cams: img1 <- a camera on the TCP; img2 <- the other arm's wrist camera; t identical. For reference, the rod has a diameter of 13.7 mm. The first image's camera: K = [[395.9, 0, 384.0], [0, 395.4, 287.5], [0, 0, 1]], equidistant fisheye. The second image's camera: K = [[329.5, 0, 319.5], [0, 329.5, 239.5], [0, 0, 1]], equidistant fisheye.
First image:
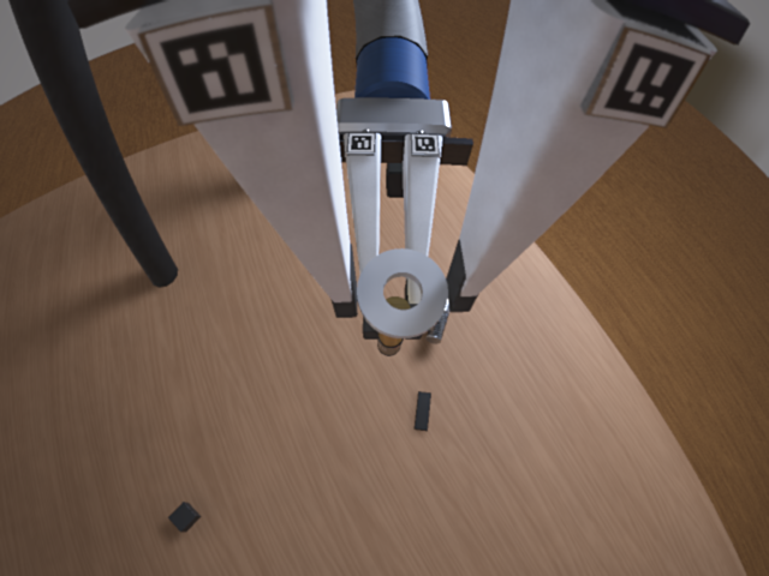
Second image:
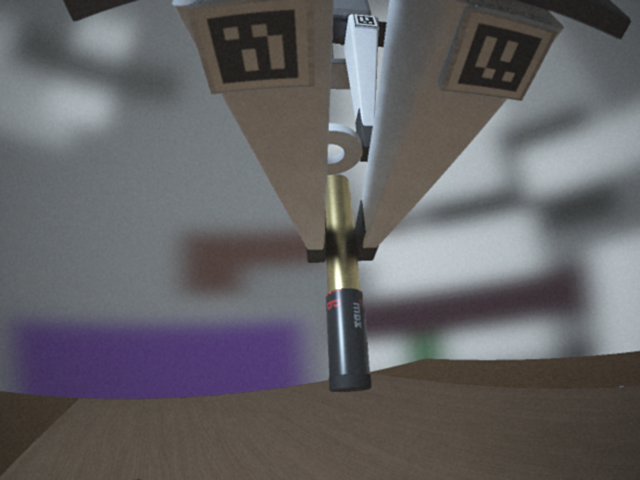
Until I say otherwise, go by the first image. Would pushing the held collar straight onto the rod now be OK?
No. Shift the held collar 2 mm left and 2 mm down in the image. Then guide it straight on.
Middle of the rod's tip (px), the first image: x=395, y=311
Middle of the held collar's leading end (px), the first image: x=401, y=294
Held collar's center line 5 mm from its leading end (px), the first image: x=402, y=291
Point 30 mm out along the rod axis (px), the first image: x=398, y=292
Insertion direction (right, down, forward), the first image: [-0.02, 0.29, 0.96]
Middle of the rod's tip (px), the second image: x=335, y=183
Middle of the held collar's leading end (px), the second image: x=330, y=154
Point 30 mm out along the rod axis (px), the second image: x=332, y=142
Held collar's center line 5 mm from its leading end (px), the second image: x=329, y=147
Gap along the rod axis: 18 mm
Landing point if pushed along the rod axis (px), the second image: x=332, y=180
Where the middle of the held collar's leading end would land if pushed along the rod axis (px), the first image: x=399, y=306
